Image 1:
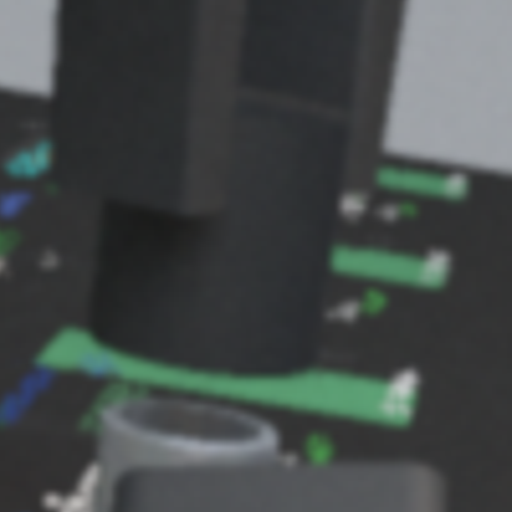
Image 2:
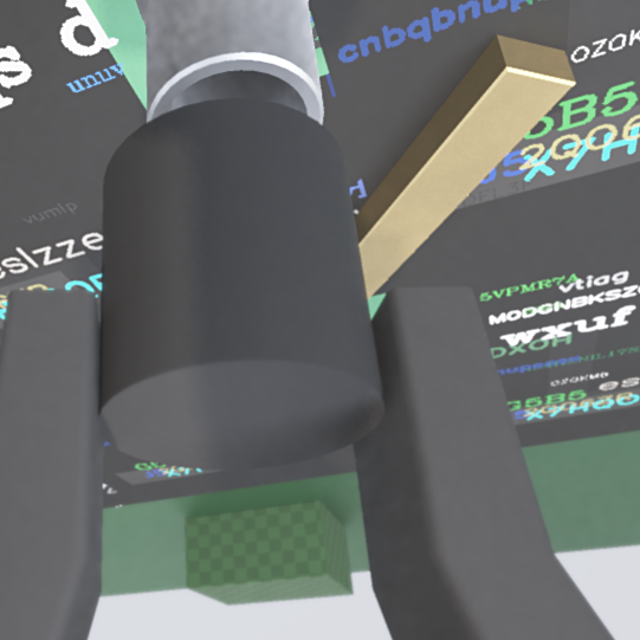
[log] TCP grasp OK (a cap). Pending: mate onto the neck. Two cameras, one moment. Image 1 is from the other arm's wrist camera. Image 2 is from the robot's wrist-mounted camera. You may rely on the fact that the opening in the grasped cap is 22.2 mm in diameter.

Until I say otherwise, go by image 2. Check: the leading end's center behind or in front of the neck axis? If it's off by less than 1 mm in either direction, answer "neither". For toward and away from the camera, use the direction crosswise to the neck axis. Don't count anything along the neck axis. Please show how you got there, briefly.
Image 2: leading end at (223, 189), neck at (234, 128)
Image 1: leading end at (202, 349), neck at (191, 422)
Let g be the gap along the axis, d the offset away from image 2's camera, and s the offset to the right in image 2
s ≈ -1.8 mm
In image 2 it looks 6.3 mm out along the axis: 0.72 g + 0.7 d + 0.01 s = 6.3
In image 1 it looks 0.2 mm across the axis (right is positive): -0.93 d - 0.38 s = 0.2
Solving: g = 8.3 mm, d = 0.5 mm
=> neither
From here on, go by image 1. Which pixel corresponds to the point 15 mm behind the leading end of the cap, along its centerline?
(219, 219)
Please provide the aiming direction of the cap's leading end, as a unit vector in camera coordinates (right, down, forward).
[-0.16, 0.92, 0.35]
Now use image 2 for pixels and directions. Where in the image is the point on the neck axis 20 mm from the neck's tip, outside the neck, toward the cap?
(246, 273)
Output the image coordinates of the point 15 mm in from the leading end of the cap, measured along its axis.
(230, 304)
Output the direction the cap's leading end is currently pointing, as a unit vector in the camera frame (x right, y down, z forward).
[-0.02, -0.90, 0.43]
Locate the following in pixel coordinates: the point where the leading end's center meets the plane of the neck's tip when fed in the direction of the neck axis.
(219, 133)
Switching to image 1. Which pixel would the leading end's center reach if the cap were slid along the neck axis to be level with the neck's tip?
(193, 419)
